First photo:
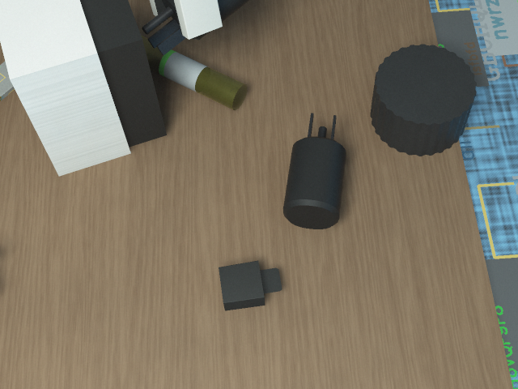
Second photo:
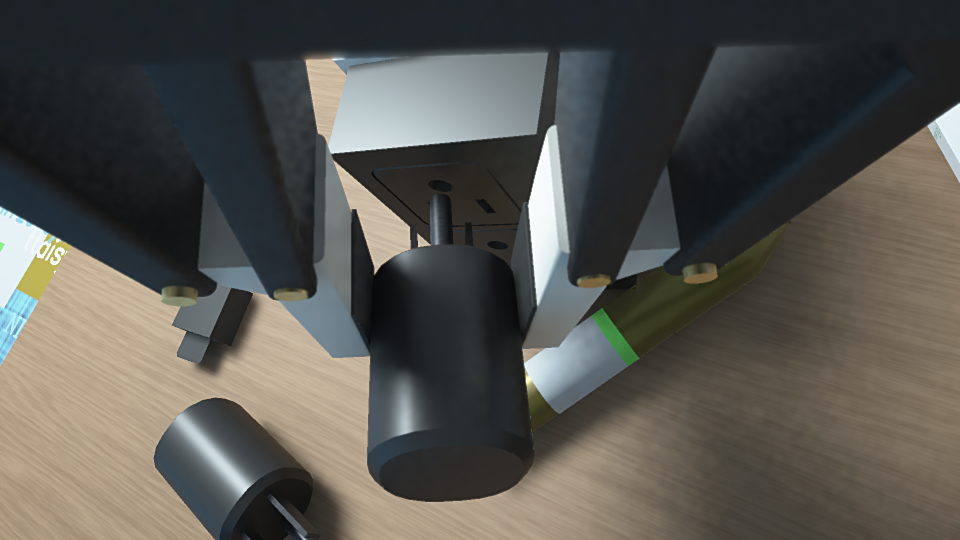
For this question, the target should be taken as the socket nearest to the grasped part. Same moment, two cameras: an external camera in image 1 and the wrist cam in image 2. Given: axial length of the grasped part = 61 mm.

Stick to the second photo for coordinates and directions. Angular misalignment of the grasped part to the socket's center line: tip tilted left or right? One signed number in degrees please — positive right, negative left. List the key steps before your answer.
Tip at x=440, y=216
50 mm back along its center line: x=449, y=417
If it were straight, that would be at x=399, y=436
The difference has a component of 44.1 px right
At about 5.09 px/mm, that's 44.1 / 5.09 = 8.7 mm
Its tail end leans asin(8.7 / 50) = 10° that way, so its tip points left
So: -10
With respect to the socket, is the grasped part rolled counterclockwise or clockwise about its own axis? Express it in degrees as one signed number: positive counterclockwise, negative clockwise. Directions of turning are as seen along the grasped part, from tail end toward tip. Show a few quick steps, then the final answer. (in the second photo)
Across its tip, its midline runs from x=409, y=217 to x=471, y=215
Matched to the socket, that would run from x=413, y=225 to x=468, y=207
So it's rolled about 25° clockwise
So: -25
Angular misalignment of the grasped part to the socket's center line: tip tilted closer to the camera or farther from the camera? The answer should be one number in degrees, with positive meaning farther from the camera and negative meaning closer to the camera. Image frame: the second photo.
19
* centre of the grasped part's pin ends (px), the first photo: x=150, y=39
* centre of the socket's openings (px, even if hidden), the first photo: x=140, y=42
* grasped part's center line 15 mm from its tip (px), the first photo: x=172, y=22
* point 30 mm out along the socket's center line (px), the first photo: x=194, y=25
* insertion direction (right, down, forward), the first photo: [-0.94, 0.31, -0.13]
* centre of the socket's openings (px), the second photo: x=452, y=197
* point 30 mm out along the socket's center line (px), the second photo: x=429, y=321
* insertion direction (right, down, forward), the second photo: [0.15, -0.93, 0.34]
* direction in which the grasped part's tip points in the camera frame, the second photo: [-0.06, -0.79, 0.61]
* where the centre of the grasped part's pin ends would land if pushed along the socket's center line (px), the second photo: x=444, y=196
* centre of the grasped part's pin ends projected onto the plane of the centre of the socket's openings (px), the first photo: x=140, y=42
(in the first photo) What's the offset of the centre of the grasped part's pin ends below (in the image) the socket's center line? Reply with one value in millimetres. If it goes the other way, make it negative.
0.4
